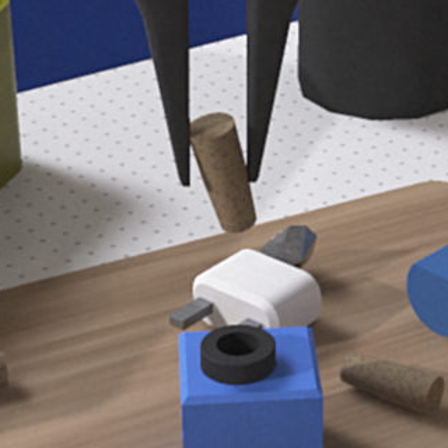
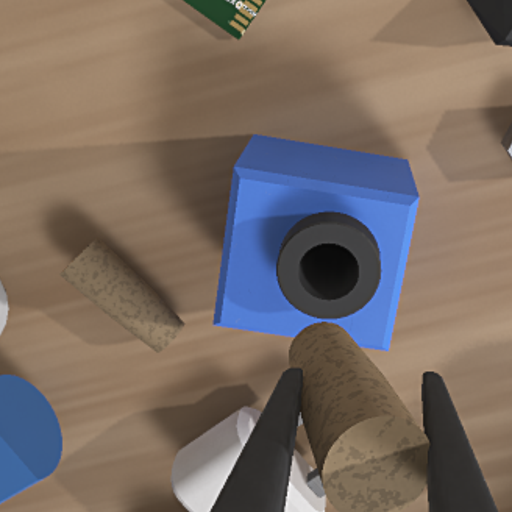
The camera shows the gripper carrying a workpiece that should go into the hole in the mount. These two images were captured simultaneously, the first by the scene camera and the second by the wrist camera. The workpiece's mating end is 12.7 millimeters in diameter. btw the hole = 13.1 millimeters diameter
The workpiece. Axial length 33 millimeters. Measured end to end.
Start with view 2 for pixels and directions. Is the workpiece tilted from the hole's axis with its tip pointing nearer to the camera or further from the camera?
Further
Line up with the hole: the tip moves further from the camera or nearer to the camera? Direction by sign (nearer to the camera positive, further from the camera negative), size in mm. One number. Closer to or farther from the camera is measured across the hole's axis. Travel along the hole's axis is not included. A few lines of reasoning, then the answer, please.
View 2: tip at (321, 353), hole at (328, 271)
View 1: tip at (238, 221), hole at (238, 343)
Let g be the gap along the axis, d the offset away from view 2's camera, and s the offset to the right in view 2
s ≈ -0.2 mm
In view 2 it looks 12.7 mm out along the axis: 0.37 g + 0.93 d = 12.7
In view 1 it looks 34.4 mm out along the axis: 0.84 g + 0.54 d - 0.07 s = 34.4
Solving: g = 43.2 mm, d = -3.5 mm
So: -3.5
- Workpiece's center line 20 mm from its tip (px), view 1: (221, 164)
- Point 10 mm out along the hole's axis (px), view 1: (237, 315)
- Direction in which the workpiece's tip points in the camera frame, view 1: [0.16, 0.81, 0.57]
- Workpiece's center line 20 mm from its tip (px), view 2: (352, 415)
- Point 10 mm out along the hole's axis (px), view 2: (327, 290)
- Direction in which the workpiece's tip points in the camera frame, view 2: [-0.27, -0.20, 0.94]
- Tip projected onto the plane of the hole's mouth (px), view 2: (329, 255)
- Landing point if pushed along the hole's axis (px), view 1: (240, 350)
